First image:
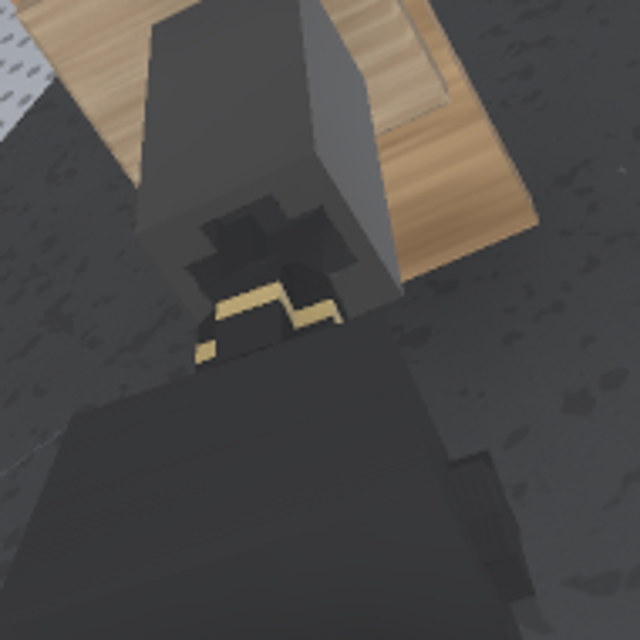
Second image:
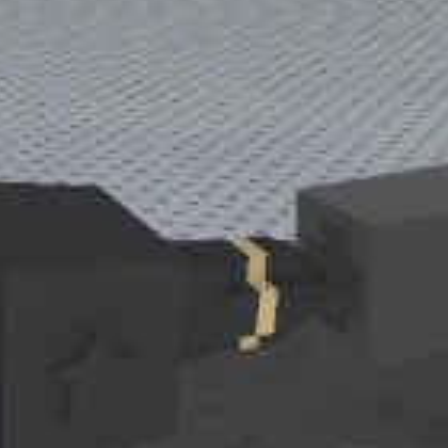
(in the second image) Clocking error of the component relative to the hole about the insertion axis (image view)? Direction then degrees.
CW 5 deg
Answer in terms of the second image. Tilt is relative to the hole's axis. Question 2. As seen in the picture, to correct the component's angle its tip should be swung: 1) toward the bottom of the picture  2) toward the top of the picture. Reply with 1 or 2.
2
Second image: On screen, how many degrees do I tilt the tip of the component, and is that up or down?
3°, up
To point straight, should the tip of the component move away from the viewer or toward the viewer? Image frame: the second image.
toward
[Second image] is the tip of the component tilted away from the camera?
yes
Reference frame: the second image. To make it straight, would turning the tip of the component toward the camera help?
Yes
